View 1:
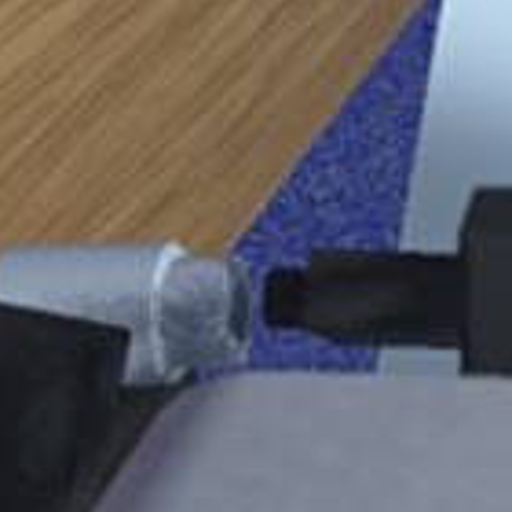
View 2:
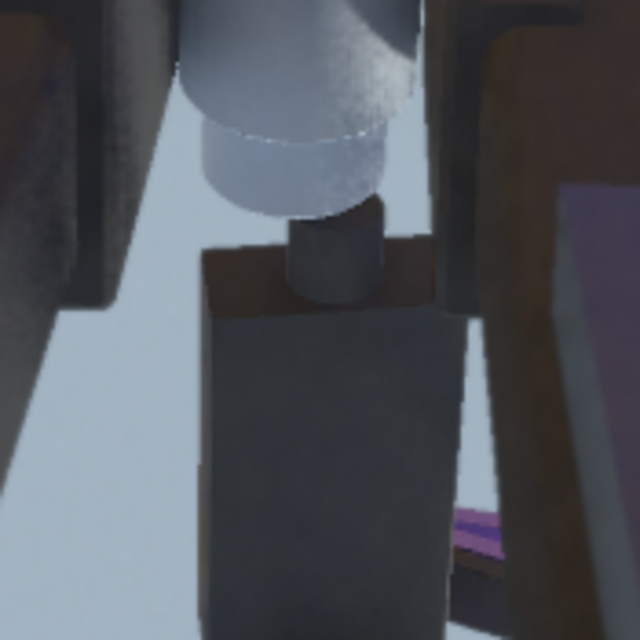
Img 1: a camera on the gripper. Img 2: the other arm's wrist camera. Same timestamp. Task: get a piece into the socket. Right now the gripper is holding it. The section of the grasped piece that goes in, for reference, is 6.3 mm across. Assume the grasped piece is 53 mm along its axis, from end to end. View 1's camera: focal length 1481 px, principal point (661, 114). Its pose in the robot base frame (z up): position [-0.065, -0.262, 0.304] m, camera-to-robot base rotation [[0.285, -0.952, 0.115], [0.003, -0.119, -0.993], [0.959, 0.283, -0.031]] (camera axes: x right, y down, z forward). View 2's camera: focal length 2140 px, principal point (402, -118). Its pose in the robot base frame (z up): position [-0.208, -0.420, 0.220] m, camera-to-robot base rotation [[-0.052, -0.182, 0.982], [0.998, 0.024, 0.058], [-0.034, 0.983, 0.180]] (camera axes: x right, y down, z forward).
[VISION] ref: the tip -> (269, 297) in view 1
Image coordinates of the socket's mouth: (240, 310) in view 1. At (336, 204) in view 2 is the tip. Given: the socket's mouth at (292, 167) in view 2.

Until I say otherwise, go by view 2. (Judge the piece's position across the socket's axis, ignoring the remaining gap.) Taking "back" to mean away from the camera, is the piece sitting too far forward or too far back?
too far back
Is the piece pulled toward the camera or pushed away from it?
pushed
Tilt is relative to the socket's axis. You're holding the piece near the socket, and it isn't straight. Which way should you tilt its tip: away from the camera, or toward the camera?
toward
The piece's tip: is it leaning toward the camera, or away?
away
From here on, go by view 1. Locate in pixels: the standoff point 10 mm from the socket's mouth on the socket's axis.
(336, 308)
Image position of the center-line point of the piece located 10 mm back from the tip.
(367, 300)
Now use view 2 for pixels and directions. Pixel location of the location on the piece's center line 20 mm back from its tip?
(326, 451)
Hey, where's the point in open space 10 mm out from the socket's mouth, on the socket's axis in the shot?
(287, 293)
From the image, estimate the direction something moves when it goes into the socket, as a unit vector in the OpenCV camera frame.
[0.06, -0.88, -0.47]
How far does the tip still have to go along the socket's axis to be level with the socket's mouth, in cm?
0.37 cm
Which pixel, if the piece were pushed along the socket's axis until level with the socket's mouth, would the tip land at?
(339, 156)
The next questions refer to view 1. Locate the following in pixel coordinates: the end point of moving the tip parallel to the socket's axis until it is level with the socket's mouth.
(232, 298)
